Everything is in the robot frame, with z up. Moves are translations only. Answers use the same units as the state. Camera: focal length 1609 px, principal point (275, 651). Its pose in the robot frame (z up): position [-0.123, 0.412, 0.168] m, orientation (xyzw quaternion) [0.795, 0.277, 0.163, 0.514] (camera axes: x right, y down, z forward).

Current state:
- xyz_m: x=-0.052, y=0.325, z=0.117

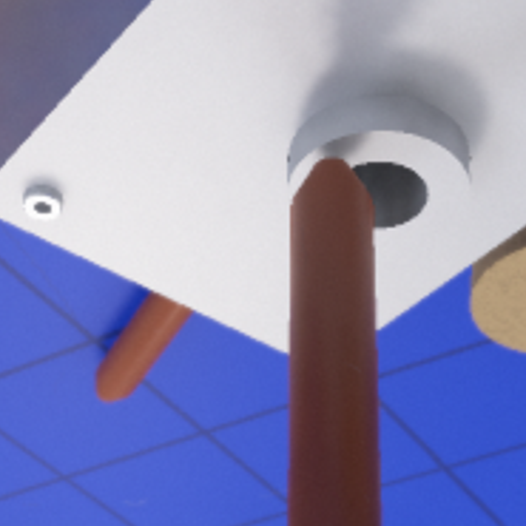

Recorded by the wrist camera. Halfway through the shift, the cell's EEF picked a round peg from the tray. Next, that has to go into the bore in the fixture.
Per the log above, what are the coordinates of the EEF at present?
x=-0.052, y=0.325, z=0.117
